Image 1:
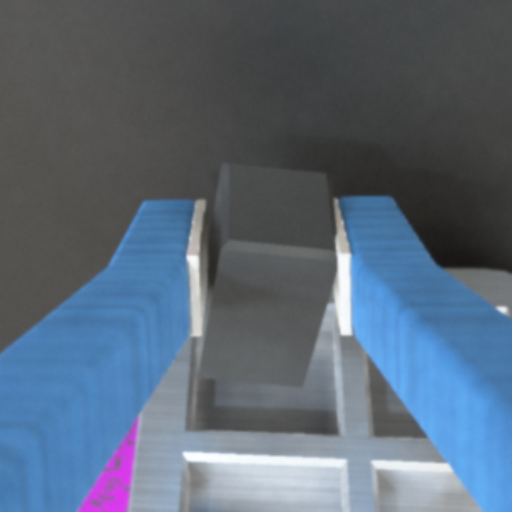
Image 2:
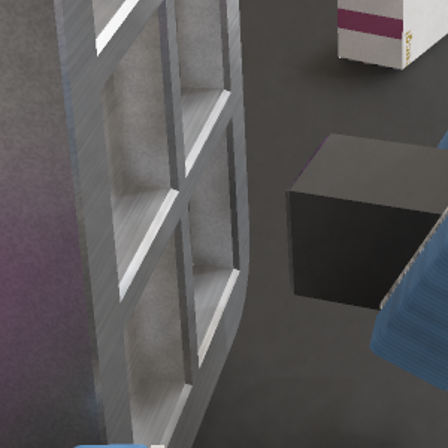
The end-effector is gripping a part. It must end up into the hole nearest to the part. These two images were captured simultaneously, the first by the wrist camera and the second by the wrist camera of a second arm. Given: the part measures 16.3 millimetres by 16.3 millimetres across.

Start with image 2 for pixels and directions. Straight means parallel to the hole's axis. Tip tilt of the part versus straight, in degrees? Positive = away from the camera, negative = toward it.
+8.6°
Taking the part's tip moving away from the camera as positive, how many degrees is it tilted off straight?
8.6°
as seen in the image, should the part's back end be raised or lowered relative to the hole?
it should be raised.
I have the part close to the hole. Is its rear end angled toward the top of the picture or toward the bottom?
Bottom
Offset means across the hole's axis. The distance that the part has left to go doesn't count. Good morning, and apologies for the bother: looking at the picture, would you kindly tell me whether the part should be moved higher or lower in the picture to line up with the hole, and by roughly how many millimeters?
Lower, by 4.7 mm
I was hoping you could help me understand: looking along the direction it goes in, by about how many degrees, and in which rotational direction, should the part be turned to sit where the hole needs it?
2.0° clockwise
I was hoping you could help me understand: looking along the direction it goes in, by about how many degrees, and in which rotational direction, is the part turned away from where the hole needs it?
2.0° counterclockwise
